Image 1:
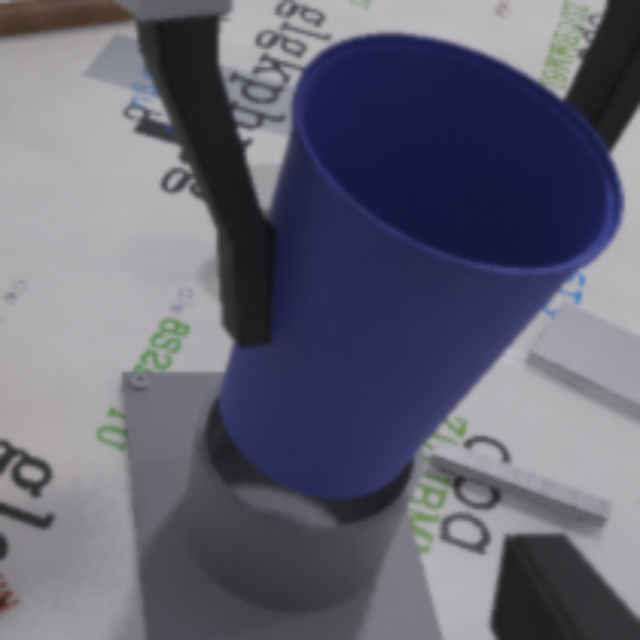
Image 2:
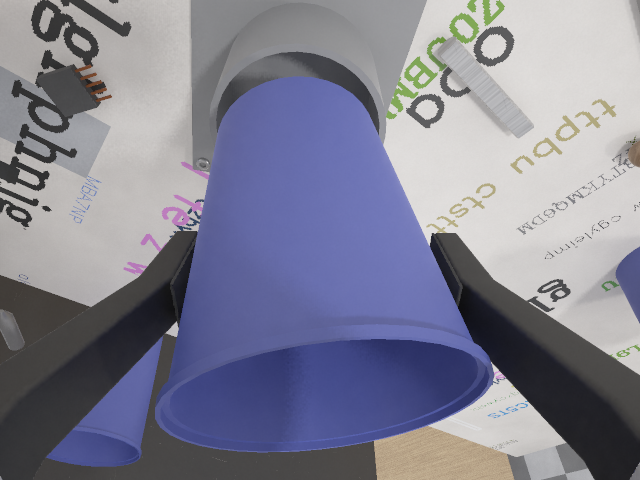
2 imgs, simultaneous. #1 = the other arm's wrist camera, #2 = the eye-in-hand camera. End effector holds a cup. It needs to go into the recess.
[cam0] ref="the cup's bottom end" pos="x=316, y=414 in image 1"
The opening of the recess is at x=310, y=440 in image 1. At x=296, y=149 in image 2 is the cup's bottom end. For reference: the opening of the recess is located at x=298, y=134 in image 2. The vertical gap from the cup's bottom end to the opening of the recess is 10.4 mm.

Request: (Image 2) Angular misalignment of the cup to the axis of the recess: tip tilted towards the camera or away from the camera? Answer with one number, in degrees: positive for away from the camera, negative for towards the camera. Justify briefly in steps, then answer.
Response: If it were straight, the cup would be seen about 34° from end-on
It's seen about 39° from end-on
Its tail end leans 39 - 34 = 5° away from the camera, so its tip points towards the camera
So: -5

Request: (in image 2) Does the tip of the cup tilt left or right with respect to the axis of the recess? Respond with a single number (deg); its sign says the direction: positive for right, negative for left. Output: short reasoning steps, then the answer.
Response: Tip at x=296, y=149
50 mm back along its center line: x=310, y=266
If it were straight, that would be at x=289, y=256
The difference has a component of 22.2 px right
At about 3.72 px/mm, that's 22.2 / 3.72 = 6.0 mm
Its tail end leans asin(6.0 / 50) = 7° that way, so its tip points left
So: -7

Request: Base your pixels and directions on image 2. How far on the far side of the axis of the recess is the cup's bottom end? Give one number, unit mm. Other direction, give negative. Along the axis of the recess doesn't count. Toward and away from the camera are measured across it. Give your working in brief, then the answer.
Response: Image 2: tip at x=296, y=149, recess at x=298, y=134
Image 1: tip at x=316, y=414, recess at x=310, y=440
Let g be the gap along the axis, d the offset away from image 2's camera, and s the offset to the right in image 2
s ≈ -0.1 mm
In image 2 it looks 5.1 mm out along the axis: 0.52 g + 0.85 d = 5.1
In image 1 it looks 7.2 mm out along the axis: 0.67 g - 0.65 d + 0.35 s = 7.2
Solving: g = 10.4 mm, d = -0.4 mm
So: -0.4

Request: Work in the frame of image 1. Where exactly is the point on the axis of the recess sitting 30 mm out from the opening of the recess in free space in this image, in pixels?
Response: x=332, y=364

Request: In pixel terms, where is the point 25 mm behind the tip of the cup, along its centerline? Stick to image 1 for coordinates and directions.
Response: x=349, y=353

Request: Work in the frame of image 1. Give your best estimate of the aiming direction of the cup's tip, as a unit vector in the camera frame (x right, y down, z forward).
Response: [-0.22, 0.51, 0.83]

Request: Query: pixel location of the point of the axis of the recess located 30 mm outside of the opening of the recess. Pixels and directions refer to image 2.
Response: x=294, y=185

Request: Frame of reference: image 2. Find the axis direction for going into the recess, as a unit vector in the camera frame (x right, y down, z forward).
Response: [0.00, -0.72, 0.70]

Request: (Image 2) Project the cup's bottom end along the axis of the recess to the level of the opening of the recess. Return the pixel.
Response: x=298, y=133

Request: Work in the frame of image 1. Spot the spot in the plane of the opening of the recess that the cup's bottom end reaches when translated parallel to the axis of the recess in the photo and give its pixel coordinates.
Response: x=309, y=439

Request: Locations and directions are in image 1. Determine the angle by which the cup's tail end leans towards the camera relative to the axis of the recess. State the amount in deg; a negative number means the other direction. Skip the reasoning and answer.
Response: 1

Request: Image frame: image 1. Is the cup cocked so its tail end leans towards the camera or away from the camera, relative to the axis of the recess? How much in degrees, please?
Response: 1° towards
